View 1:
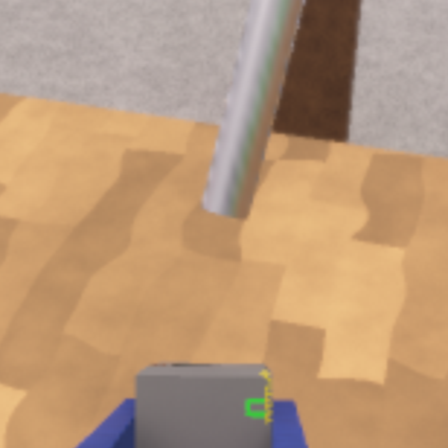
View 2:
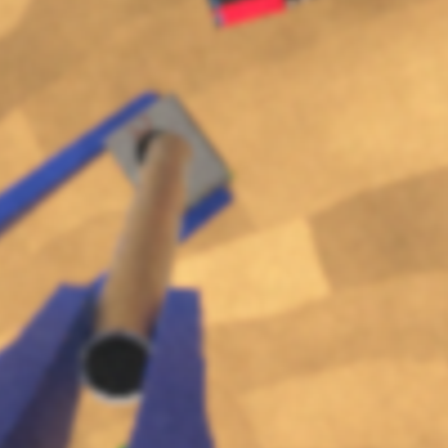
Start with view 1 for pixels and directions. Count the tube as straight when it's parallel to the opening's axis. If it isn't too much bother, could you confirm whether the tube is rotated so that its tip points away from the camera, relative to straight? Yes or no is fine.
Yes
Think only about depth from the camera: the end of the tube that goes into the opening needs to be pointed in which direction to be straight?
Toward the camera
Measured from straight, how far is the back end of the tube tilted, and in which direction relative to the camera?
15°, toward the camera
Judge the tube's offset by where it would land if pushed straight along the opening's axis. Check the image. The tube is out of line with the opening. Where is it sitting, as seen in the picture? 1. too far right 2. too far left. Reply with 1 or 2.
1
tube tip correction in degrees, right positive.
13
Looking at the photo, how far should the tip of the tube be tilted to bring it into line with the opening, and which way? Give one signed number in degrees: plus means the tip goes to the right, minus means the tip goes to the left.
13°
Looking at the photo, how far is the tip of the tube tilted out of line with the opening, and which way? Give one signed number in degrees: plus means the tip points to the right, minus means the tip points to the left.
-13°
